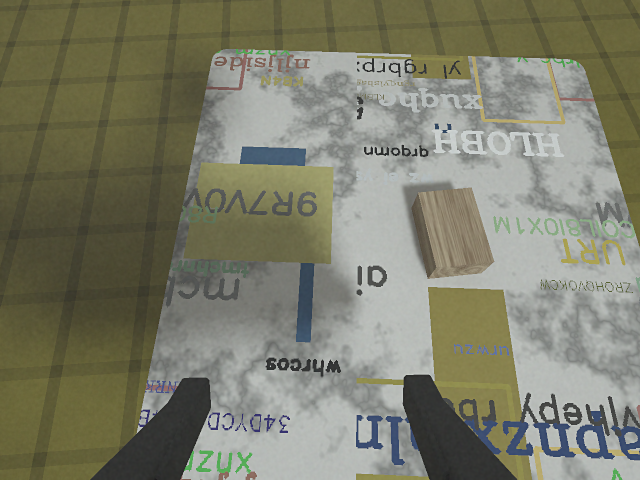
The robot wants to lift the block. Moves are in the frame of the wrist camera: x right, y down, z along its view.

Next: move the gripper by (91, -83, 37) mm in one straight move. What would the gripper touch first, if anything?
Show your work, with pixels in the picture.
Path of the gripper's tip: (306, 391) to (518, 168)
Height above the table: 62 mm to 62 mm
Nothing is in the way.
Answer: Nothing

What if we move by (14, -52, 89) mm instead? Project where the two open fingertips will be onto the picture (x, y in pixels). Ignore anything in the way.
(278, 240) and (395, 239)

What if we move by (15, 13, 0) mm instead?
(255, 431) and (447, 428)
